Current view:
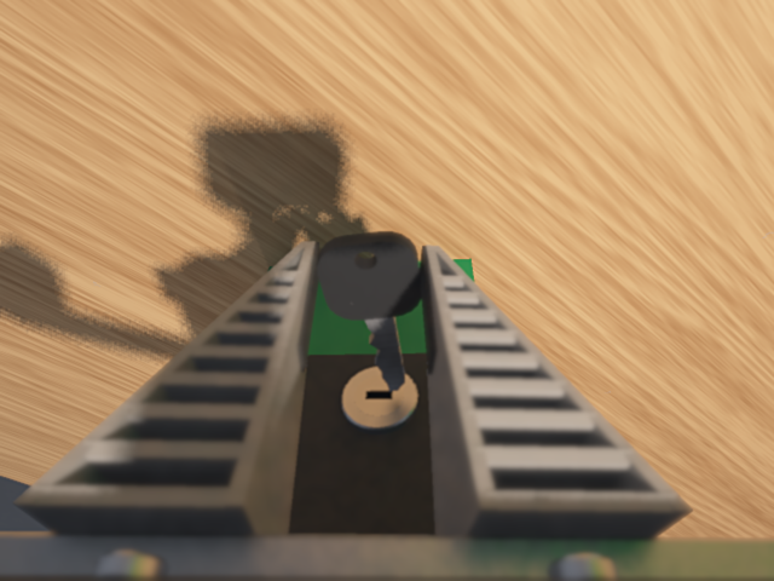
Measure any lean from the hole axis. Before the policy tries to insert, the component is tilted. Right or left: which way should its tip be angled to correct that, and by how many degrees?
Left, 3 degrees
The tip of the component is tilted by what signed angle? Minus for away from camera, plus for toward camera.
-2°
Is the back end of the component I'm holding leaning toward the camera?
Yes.
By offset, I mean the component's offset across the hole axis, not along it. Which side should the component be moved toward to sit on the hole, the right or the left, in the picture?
left
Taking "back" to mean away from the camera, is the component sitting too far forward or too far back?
too far forward
